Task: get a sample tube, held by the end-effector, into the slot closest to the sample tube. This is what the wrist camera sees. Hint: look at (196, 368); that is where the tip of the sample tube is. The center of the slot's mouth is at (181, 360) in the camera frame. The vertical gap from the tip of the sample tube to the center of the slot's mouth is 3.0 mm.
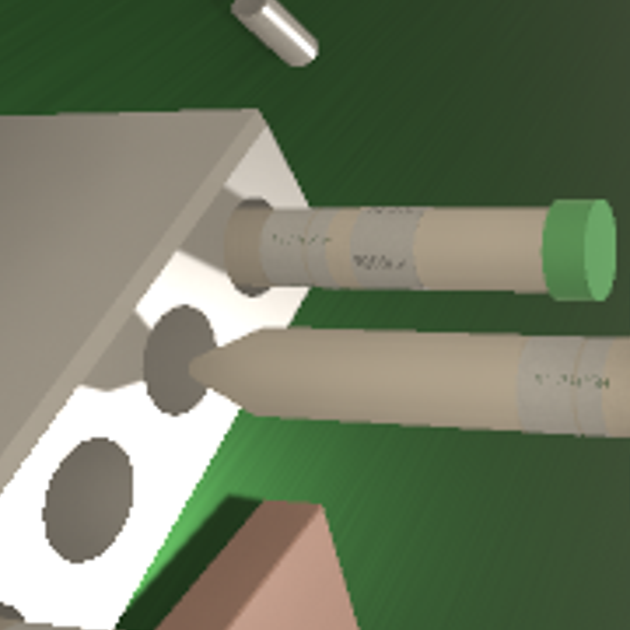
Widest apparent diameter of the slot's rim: 112 px
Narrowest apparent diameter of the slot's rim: 73 px
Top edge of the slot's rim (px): (187, 305)
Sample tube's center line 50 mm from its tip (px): (502, 382)
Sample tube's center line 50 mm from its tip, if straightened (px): (501, 381)
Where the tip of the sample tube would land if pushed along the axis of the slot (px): (179, 367)

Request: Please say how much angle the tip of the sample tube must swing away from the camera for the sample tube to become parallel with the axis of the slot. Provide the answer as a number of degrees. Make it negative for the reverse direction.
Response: 0

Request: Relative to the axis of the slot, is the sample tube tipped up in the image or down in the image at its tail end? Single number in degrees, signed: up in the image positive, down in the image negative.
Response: 0
